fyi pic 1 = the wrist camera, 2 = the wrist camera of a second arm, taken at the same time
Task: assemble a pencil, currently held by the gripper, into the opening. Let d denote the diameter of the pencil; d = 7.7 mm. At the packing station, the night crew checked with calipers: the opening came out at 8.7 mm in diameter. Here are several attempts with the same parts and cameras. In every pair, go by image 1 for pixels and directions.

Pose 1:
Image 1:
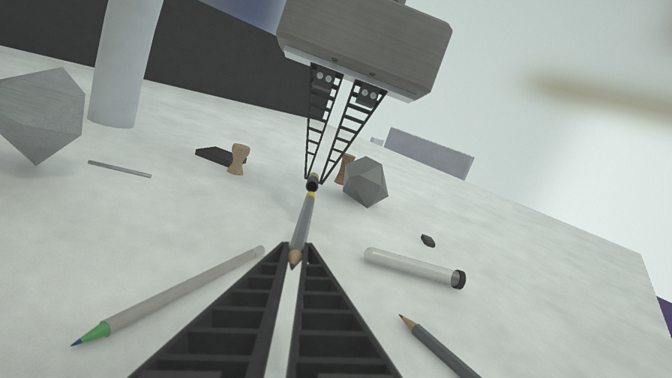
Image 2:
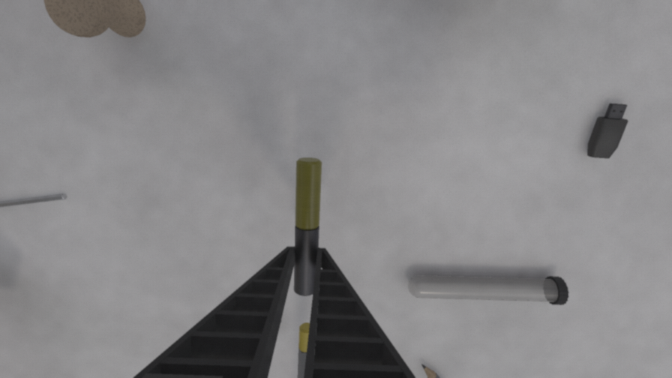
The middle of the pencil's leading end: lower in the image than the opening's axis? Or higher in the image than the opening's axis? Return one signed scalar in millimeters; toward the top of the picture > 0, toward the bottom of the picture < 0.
-4.1

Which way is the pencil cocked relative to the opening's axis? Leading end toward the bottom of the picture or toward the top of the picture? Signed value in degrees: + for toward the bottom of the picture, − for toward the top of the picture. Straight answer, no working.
-2

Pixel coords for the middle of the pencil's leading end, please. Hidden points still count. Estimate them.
(310, 195)

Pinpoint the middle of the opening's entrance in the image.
(312, 186)

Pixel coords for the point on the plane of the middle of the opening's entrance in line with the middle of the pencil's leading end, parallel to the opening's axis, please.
(311, 191)

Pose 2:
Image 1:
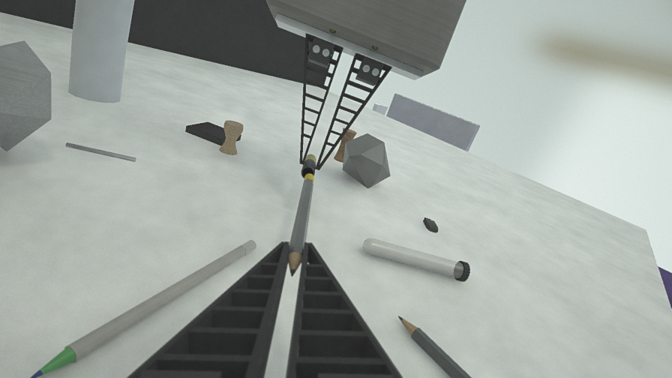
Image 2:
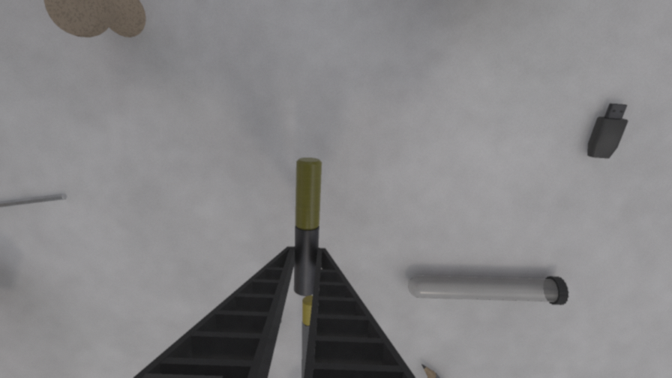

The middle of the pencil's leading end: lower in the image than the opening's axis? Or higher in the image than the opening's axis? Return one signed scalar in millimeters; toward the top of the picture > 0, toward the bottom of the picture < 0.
-2.7

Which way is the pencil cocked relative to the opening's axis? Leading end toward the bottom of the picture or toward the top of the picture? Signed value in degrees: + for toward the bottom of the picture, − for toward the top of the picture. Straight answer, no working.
-4

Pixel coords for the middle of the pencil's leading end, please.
(309, 177)

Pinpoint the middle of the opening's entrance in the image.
(307, 172)

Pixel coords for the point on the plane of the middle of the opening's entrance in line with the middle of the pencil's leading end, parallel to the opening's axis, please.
(309, 176)

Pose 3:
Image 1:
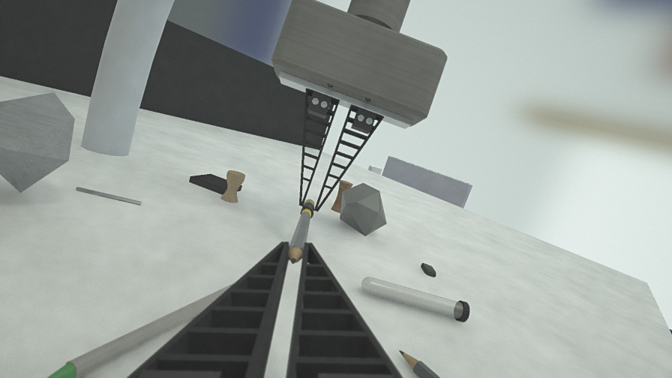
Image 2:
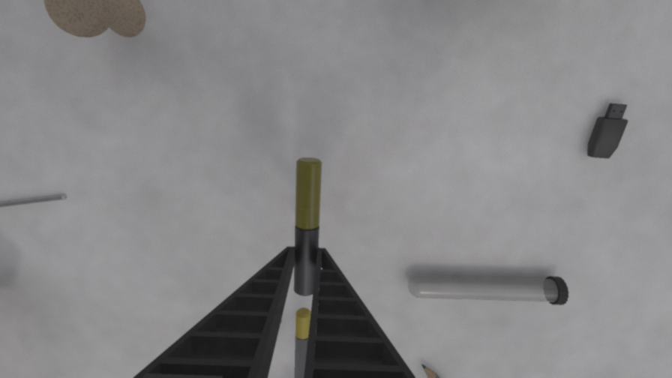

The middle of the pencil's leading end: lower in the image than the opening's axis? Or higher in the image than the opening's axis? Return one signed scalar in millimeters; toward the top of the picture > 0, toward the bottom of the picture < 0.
1.4

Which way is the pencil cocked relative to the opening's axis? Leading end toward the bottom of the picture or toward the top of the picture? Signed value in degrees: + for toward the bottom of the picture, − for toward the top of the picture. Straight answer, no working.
0

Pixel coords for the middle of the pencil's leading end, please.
(306, 213)

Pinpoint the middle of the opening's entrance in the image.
(307, 213)

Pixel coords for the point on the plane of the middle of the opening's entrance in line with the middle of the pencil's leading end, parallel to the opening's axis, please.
(307, 211)

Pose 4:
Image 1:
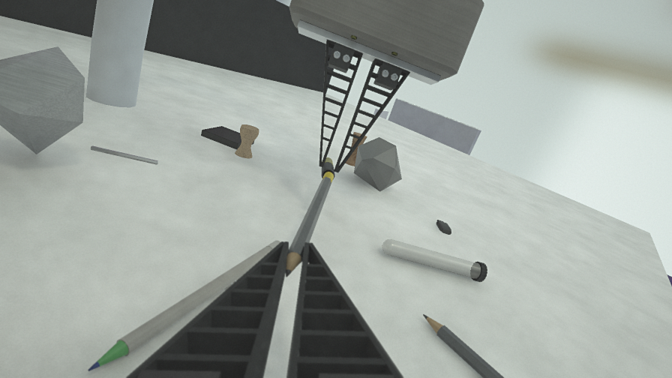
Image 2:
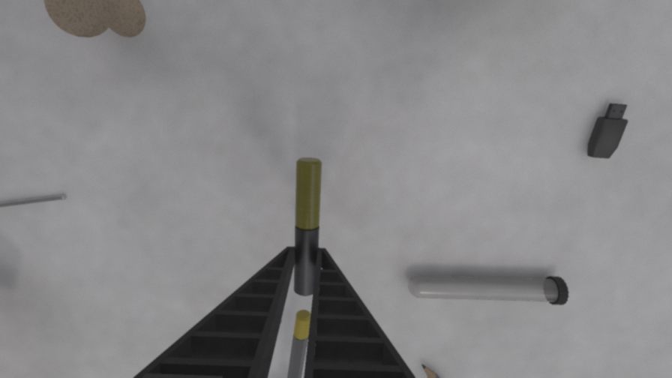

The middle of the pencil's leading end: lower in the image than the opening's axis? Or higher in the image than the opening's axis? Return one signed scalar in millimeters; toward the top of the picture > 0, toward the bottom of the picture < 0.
1.8

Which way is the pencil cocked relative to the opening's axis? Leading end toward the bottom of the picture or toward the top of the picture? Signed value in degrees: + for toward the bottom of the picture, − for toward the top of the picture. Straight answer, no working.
-5

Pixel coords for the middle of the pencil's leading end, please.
(329, 176)

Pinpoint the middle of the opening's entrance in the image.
(328, 175)

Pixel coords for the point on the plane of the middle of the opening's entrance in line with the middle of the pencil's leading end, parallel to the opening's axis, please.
(328, 173)

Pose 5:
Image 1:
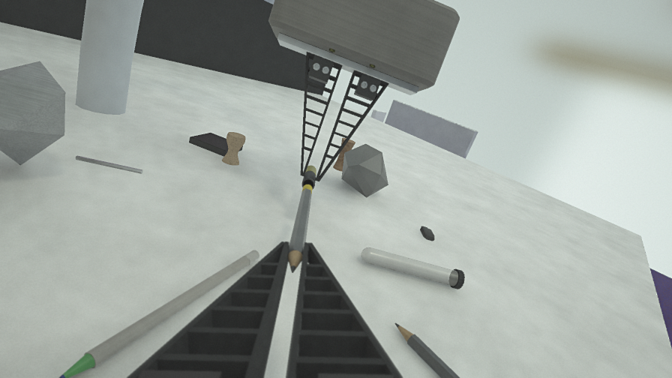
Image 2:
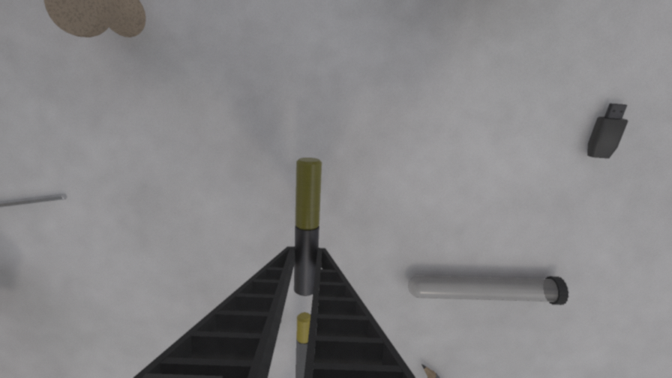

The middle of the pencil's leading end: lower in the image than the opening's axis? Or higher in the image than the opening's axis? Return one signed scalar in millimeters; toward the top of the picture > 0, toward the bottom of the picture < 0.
0.0

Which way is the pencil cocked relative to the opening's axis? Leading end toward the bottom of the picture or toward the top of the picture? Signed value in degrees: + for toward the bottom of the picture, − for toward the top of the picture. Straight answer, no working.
0

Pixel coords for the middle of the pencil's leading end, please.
(307, 188)

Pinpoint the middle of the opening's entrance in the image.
(308, 184)

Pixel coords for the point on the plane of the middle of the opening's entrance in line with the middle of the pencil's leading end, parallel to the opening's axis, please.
(308, 184)
